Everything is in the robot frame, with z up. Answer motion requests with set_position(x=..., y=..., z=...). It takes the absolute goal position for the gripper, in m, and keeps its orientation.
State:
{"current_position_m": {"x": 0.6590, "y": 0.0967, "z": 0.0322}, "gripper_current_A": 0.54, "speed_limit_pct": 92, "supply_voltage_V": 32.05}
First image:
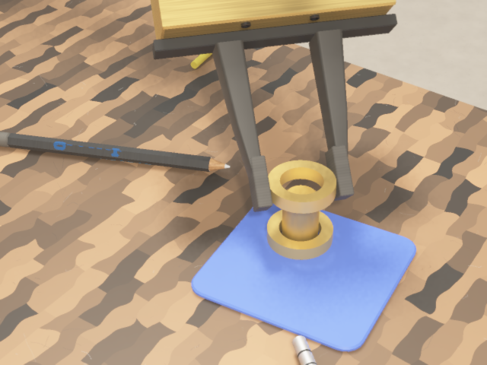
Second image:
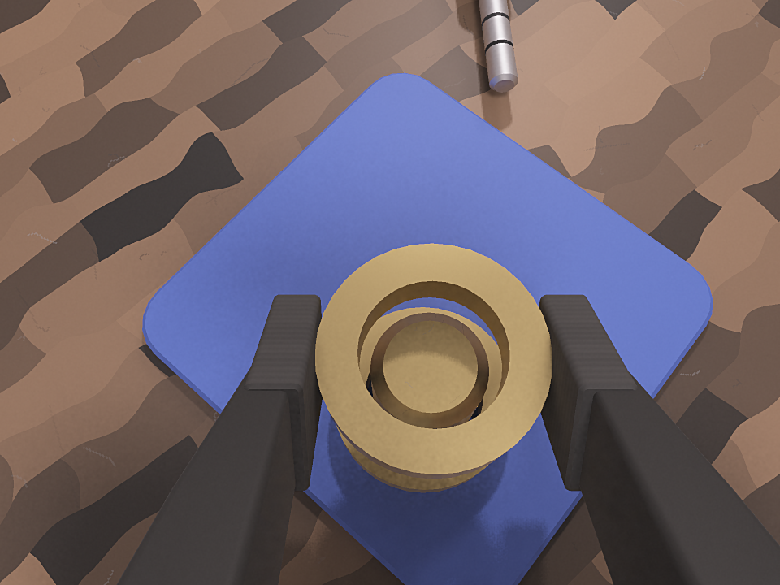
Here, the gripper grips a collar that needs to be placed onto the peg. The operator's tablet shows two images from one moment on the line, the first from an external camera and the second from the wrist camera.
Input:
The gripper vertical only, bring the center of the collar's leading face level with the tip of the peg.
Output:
set_position(x=0.6590, y=0.0967, z=0.0310)
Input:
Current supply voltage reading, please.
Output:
32.05 V
